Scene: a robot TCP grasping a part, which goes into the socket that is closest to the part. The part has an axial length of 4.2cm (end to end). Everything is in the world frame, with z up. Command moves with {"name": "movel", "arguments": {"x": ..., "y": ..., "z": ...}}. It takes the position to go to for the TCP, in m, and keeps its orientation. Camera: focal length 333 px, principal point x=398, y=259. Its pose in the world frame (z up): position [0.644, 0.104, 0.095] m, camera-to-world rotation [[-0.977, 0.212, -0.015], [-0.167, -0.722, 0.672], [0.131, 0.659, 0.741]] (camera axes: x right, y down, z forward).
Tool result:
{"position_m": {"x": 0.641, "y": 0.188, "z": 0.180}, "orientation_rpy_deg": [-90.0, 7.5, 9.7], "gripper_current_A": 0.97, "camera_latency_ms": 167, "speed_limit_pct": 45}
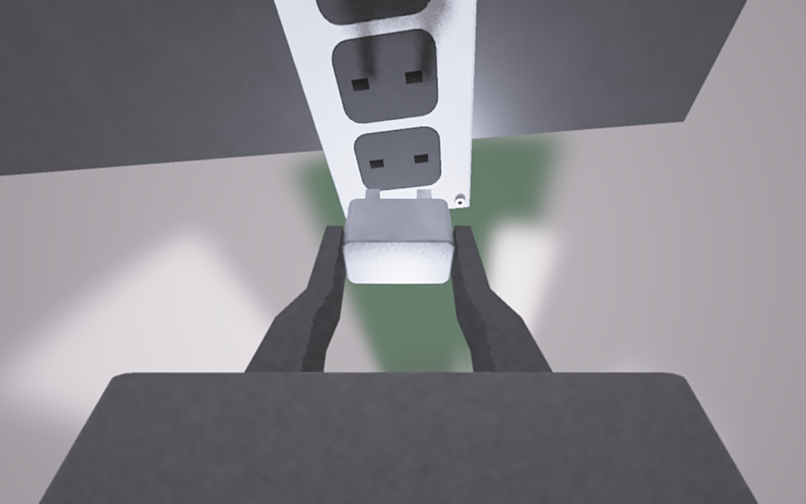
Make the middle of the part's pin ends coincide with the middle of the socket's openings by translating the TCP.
{"name": "movel", "arguments": {"x": 0.636, "y": 0.214, "z": 0.181}}
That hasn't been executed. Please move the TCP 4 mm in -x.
{"name": "movel", "arguments": {"x": 0.637, "y": 0.188, "z": 0.180}}
